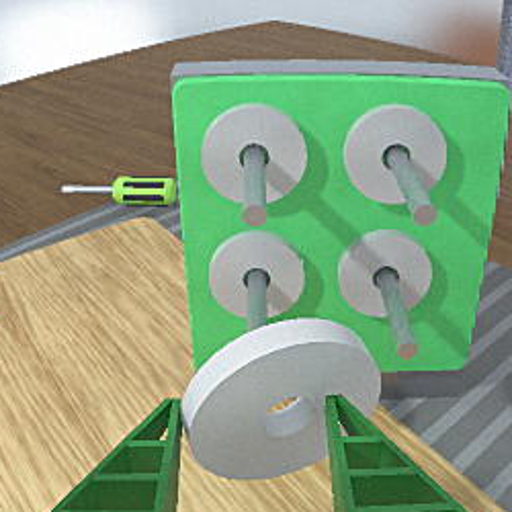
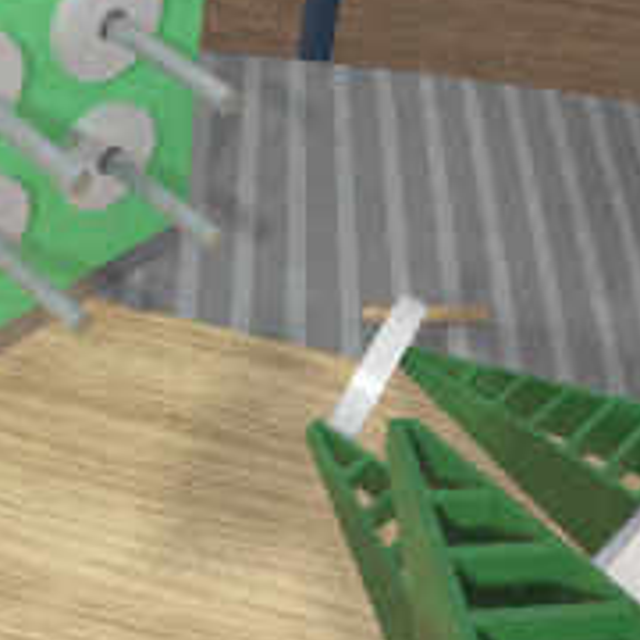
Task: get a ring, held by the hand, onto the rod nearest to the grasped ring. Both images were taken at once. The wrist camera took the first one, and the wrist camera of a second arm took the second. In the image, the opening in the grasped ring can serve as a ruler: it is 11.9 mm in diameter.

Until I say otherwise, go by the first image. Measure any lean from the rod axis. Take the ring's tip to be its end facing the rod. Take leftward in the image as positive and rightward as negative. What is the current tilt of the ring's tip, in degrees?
18°
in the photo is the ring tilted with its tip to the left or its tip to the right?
left
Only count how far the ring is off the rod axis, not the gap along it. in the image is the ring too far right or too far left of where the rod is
too far right
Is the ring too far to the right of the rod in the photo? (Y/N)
Y
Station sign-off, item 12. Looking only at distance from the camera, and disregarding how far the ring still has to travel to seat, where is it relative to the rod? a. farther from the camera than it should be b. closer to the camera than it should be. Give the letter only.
b
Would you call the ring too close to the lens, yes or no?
Yes
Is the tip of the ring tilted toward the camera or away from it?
toward
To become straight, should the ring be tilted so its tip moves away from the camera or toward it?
It should be tilted so its tip moves away from the camera.
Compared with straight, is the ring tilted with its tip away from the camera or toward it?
It's tilted with its tip toward the camera.
